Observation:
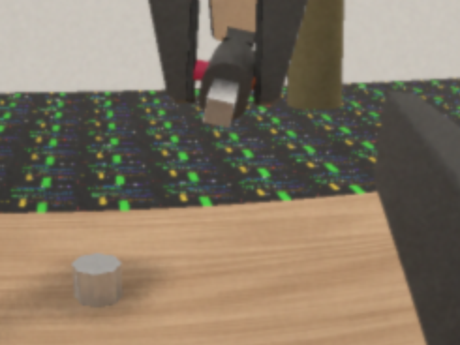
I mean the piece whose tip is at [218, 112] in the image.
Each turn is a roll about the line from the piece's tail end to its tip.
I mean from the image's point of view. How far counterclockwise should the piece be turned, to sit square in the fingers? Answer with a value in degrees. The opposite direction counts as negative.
+11
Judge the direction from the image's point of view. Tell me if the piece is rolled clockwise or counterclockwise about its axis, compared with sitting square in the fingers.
clockwise
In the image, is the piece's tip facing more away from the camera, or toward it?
toward
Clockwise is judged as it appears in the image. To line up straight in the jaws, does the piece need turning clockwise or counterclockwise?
counterclockwise
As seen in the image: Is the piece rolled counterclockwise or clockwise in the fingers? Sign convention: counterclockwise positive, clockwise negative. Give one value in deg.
-11
